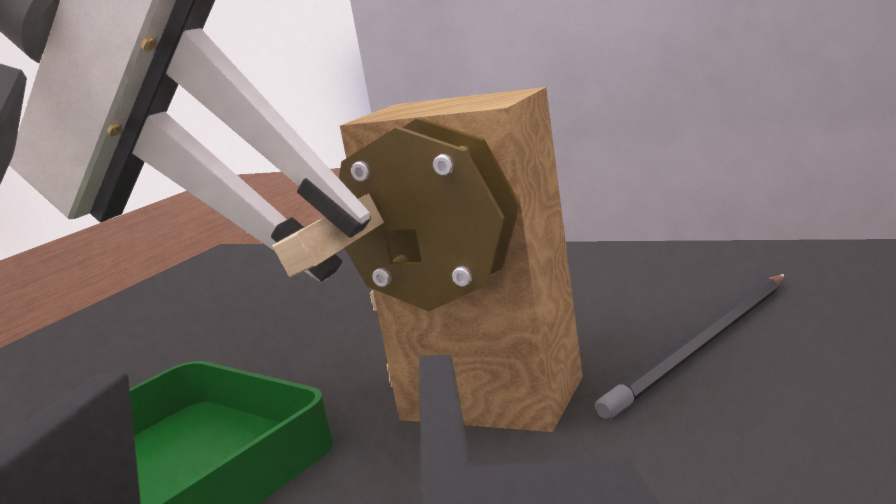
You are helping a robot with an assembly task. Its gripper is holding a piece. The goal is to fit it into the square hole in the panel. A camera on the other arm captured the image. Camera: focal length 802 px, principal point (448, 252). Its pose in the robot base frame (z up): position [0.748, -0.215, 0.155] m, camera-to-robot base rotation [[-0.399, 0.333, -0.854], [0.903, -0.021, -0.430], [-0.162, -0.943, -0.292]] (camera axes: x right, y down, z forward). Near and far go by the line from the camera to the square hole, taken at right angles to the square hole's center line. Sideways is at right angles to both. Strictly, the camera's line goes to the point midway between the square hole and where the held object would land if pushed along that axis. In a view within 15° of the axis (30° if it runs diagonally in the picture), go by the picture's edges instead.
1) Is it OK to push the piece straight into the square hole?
No. Roll the piece 20 degrees clockwise, as seen from its back end. Shift the piece 17 mm toward the bottom of the picture and 4 mm nearer to the camera. Then slide it straight in.
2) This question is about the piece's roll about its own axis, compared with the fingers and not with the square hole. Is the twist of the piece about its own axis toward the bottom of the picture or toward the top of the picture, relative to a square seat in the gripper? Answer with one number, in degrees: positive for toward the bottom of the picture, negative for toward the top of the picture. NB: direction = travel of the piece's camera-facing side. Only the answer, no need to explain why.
+26
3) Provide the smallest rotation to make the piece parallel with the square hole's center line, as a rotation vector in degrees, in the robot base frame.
[0, 0, 0]
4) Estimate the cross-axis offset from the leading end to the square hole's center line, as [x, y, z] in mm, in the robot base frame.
[0.0, 11.2, -12.9]
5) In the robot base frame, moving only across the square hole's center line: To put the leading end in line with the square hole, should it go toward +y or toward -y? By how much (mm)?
+y, 11 mm
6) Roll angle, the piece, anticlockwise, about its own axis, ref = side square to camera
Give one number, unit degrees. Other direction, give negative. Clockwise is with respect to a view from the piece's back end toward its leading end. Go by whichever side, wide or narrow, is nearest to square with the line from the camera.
-4
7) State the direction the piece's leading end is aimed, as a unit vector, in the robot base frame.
[-1.00, 0.01, 0.00]
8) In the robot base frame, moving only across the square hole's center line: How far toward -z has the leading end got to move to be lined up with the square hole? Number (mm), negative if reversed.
+13
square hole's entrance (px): (402, 247)
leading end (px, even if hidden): (365, 213)
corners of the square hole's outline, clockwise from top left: (383, 230), (415, 229), (421, 264), (389, 264)
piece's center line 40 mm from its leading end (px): (298, 252)
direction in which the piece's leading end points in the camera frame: [0.41, -0.33, 0.85]
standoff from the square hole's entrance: 1 mm
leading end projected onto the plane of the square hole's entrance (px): (366, 212)
